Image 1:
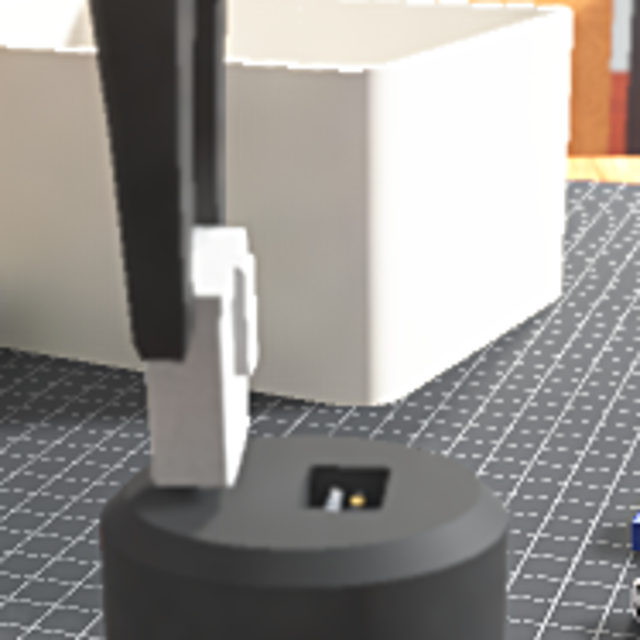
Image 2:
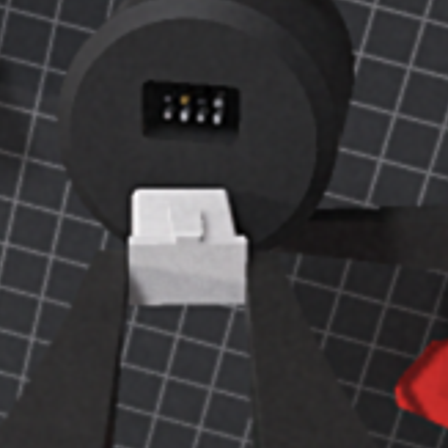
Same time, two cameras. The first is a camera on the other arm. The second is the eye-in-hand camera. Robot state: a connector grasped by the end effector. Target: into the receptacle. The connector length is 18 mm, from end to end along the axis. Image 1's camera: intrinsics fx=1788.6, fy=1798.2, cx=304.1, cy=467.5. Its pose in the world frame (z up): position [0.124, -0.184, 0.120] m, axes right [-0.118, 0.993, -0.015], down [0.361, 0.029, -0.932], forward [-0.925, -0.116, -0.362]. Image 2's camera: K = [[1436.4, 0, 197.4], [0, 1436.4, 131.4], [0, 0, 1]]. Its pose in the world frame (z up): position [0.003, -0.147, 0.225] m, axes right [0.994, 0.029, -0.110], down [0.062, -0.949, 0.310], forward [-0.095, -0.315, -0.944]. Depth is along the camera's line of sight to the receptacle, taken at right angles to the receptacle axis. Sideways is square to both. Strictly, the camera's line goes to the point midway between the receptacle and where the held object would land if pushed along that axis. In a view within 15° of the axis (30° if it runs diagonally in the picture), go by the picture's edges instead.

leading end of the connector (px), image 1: (201, 454)
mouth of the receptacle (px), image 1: (344, 487)
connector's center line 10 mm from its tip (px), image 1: (195, 348)
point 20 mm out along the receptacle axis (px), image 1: (343, 248)
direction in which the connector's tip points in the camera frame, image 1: [0.02, 0.86, 0.51]
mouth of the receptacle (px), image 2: (190, 112)
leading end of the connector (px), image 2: (180, 214)
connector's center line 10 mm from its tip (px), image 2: (183, 246)
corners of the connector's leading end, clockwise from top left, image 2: (133, 189), (226, 189), (225, 240), (133, 240)
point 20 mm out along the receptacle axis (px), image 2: (156, 169)
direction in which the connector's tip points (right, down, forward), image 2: [-0.05, -0.30, 0.95]
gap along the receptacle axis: 2.3 mm
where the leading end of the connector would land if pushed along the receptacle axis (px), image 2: (183, 207)
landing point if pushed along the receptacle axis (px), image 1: (202, 481)
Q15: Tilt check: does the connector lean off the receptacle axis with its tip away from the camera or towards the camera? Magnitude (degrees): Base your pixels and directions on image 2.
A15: 6.5 degrees away
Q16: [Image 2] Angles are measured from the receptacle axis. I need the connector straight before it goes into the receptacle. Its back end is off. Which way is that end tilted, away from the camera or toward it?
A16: Toward the camera.
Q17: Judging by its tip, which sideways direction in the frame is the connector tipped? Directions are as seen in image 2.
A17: Left
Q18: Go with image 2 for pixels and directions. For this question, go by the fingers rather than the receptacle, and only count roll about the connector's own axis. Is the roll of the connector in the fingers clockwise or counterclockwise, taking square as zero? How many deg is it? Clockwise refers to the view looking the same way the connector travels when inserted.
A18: 0.0 degrees
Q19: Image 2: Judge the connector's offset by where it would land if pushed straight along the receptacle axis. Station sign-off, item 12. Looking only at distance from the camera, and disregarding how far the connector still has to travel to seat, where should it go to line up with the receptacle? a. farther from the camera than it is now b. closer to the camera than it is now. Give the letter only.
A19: b
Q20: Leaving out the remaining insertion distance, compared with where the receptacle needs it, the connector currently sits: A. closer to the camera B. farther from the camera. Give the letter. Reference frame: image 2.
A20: B
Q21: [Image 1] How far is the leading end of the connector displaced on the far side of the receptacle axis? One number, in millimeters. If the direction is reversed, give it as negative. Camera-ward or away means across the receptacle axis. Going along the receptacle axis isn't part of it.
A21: +2.2
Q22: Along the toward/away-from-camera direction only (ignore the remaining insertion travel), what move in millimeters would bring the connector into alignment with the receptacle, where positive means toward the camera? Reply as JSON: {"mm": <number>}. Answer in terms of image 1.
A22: {"mm": 2.2}
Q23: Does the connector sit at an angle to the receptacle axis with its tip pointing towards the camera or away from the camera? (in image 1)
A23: away
